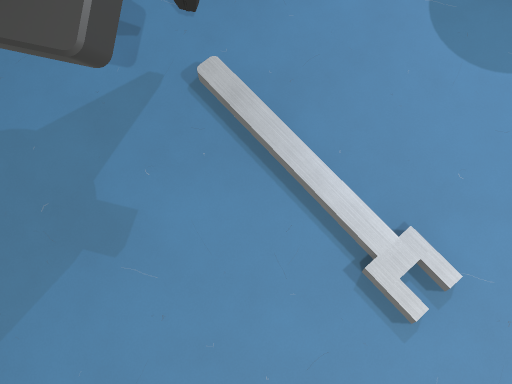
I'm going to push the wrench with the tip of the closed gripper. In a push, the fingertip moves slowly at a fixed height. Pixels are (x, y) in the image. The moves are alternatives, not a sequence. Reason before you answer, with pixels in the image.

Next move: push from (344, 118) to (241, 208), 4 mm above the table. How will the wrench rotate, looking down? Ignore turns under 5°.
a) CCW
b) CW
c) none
Center of mass: (322, 183)
Looking along the push, its line passes 20 mm right of the center of mass.
Pushing on the right turns it counterclockwise.
Answer: a

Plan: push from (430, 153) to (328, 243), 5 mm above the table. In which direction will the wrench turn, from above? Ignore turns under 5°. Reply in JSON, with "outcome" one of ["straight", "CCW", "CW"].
Center of mass: (322, 183)
Looking along the push, its line passes 26 mm left of the center of mass.
Pushing on the left turns it clockwise.
Answer: {"outcome": "CW"}

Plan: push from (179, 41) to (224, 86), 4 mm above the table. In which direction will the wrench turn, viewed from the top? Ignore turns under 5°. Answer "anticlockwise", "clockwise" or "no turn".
Center of mass: (322, 183)
The line of the push goes through the center of mass.
That leaves almost no lever to turn it.
Answer: no turn
